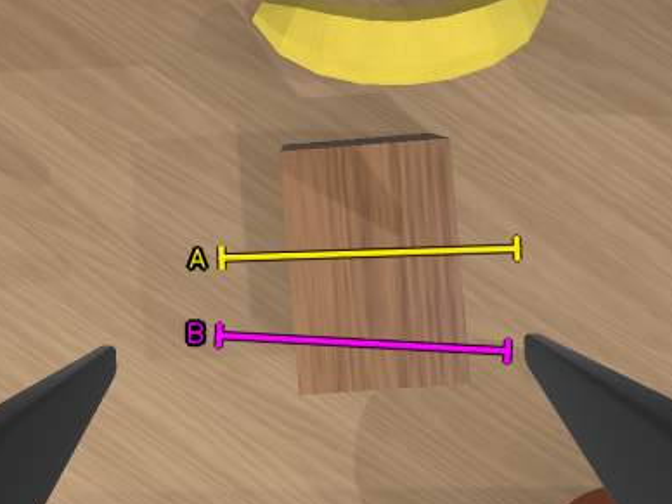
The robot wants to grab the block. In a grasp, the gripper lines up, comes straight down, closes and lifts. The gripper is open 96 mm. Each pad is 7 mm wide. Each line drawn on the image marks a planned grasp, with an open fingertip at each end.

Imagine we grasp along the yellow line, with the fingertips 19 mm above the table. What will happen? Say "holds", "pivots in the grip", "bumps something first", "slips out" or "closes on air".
holds
